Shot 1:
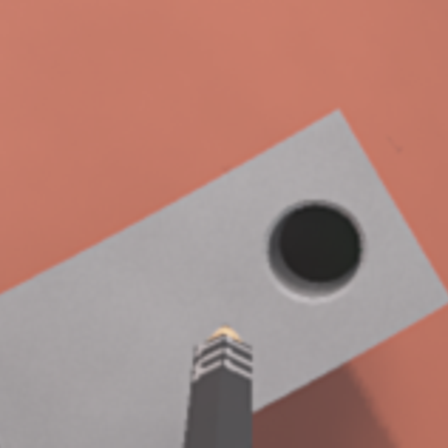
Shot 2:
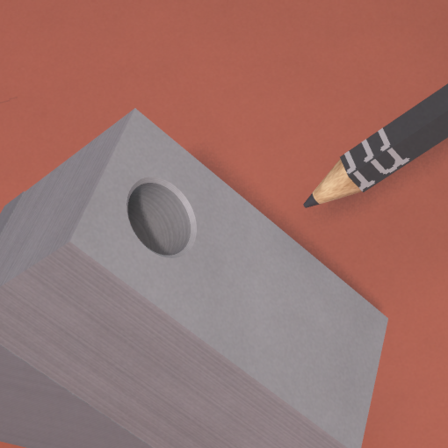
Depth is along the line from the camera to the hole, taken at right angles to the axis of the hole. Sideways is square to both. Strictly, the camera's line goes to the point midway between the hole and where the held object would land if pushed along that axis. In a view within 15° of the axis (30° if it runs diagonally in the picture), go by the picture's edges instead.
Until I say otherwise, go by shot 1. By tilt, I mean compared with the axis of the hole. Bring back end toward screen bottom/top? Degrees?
Toward screen top, 18°

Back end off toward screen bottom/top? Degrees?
Toward screen bottom, 18°

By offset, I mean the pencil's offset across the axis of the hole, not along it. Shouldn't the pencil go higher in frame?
Yes

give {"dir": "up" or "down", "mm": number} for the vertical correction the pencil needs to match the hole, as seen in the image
{"dir": "up", "mm": 10}

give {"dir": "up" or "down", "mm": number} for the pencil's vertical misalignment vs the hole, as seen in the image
{"dir": "down", "mm": 10}

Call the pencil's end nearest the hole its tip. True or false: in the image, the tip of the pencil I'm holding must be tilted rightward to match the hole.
True

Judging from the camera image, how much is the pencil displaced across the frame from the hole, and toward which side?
12 mm toward the left

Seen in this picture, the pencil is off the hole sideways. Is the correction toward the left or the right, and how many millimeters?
Toward the right, 12 mm
